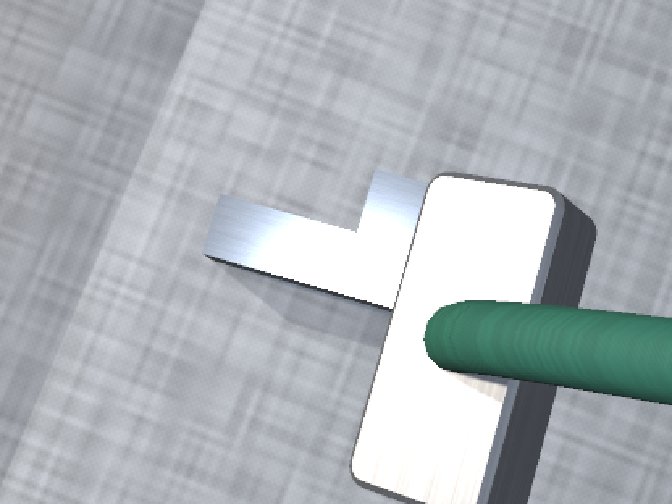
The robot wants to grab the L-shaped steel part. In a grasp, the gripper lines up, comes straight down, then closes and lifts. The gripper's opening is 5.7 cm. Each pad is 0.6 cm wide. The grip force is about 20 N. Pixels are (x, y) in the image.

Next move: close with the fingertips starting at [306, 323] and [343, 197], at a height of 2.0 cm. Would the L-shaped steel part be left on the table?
No.
